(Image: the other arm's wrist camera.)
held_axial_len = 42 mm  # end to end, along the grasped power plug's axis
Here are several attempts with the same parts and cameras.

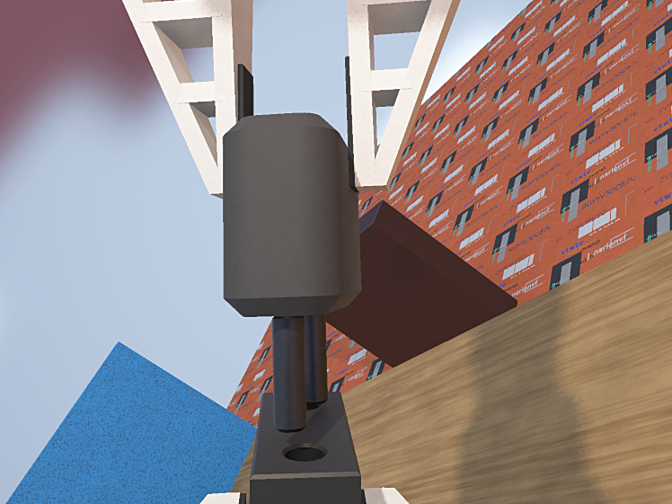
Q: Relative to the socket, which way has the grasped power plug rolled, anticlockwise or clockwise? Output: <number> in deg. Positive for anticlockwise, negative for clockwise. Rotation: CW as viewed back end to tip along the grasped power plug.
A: -11.6
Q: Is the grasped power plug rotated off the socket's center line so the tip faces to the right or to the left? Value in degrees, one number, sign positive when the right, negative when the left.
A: 2.1
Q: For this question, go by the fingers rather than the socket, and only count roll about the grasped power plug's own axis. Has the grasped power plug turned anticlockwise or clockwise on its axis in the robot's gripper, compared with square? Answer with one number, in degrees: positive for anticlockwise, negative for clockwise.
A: 0.0
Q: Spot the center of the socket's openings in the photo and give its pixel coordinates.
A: [303, 425]

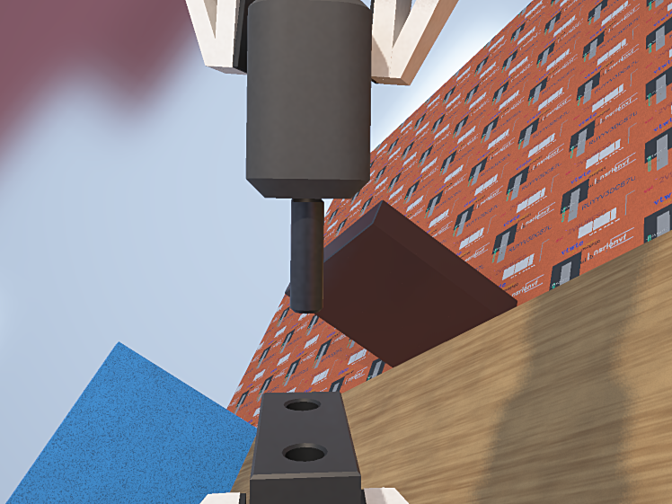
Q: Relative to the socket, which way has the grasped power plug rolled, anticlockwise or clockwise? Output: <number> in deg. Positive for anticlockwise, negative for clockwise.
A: 0.0
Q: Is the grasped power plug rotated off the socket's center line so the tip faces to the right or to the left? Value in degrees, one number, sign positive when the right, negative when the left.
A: 0.0
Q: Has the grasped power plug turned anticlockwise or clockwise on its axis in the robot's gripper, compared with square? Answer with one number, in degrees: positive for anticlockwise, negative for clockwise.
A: 22.8
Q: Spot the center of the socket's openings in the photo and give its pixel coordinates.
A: [303, 425]

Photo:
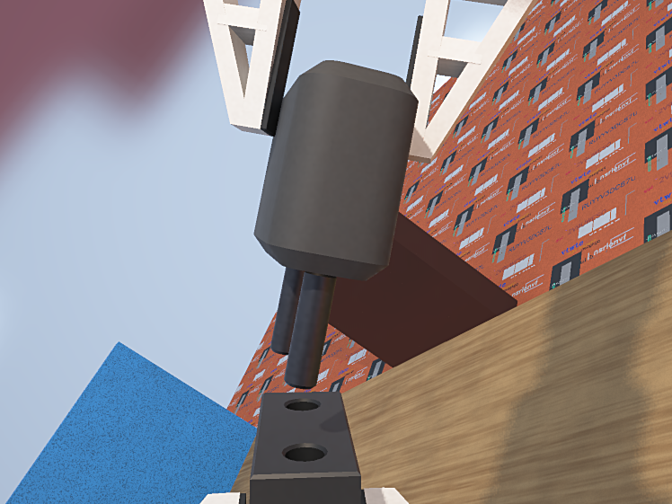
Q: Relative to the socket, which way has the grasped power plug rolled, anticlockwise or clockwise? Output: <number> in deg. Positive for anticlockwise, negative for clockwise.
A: 7.0
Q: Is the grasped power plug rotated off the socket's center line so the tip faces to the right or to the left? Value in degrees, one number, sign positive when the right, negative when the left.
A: -10.3
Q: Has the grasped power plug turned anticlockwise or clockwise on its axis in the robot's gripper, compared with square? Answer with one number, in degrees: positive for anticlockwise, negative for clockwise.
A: 19.1
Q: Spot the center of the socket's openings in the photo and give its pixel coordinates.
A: [303, 425]

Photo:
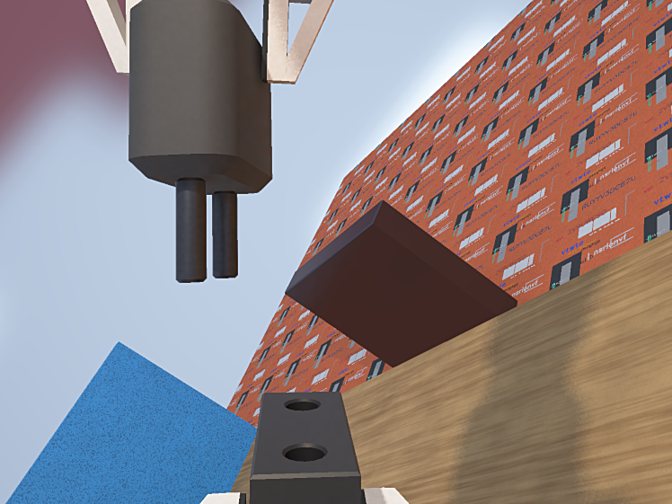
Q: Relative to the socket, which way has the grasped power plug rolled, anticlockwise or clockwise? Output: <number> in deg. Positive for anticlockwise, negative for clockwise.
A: -9.0
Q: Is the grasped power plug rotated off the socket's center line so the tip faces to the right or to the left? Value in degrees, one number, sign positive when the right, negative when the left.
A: 1.5
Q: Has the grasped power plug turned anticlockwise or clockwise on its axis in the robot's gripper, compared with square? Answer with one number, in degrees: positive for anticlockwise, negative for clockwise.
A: -9.3
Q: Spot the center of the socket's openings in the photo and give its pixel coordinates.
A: [303, 425]

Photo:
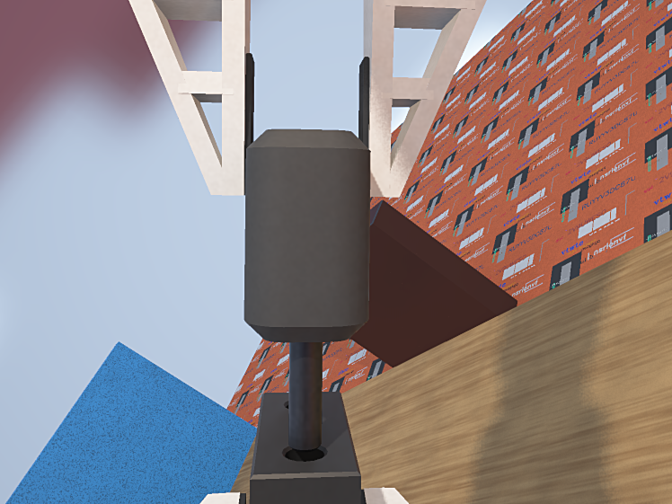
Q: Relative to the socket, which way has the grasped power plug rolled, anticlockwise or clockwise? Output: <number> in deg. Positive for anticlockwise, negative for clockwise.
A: 0.0
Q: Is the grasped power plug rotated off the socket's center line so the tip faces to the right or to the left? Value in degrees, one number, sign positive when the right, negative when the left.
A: 0.0
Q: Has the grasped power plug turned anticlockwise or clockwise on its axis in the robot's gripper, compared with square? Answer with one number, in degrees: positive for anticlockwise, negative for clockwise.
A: 0.0
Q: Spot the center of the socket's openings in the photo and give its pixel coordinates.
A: [303, 425]

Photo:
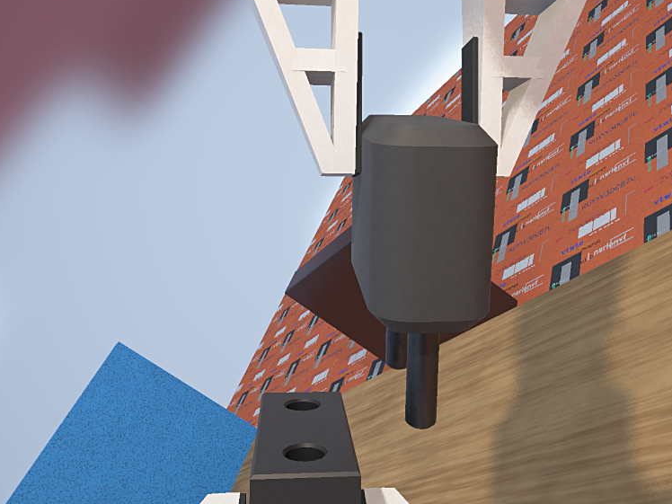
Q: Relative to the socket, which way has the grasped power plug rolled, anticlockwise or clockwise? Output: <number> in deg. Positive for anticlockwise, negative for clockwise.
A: 0.1
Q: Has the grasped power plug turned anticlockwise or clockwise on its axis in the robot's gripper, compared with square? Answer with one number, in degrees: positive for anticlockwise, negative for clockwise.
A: 0.1
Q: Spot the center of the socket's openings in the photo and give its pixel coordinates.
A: [303, 425]

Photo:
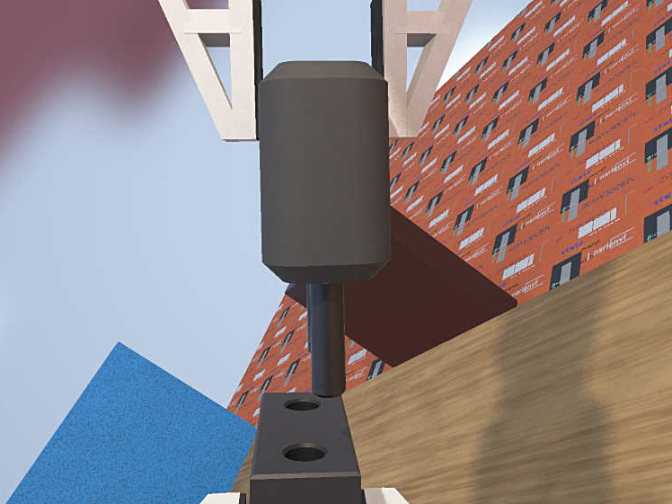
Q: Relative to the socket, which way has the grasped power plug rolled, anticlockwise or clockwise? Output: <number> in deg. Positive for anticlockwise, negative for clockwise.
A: 0.0
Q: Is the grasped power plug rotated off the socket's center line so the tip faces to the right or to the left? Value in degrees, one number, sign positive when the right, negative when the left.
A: 1.8
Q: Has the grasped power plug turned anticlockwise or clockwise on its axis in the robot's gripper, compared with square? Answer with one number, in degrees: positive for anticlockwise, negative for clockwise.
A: 0.0
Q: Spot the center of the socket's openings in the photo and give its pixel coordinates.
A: [303, 425]

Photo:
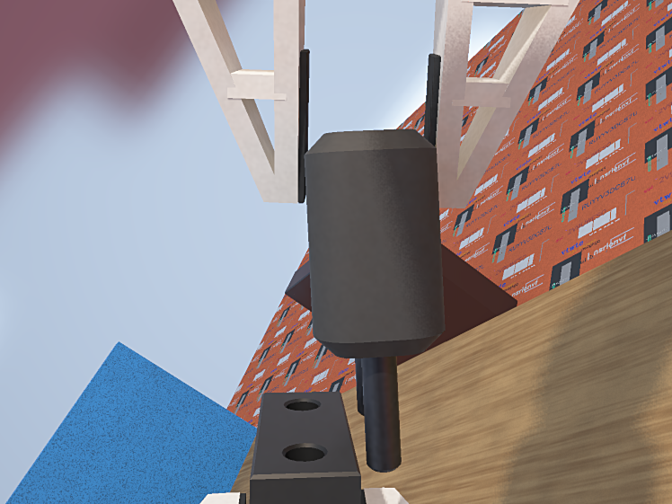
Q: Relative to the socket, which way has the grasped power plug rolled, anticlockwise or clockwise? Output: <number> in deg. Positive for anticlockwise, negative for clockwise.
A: -2.4
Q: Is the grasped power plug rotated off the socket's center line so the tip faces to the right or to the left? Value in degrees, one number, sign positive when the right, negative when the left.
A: 3.5
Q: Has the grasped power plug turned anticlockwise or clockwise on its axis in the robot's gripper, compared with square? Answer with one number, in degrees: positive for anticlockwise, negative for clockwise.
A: 2.2
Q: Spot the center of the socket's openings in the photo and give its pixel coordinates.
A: [303, 425]
